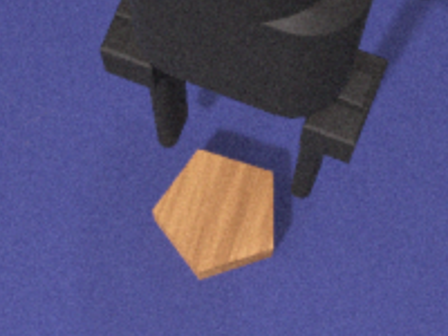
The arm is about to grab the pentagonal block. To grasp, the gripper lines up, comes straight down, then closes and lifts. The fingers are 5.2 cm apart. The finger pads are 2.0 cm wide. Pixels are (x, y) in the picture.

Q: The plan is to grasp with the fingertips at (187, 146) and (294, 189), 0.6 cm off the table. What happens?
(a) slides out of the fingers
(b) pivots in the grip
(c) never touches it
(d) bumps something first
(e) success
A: e
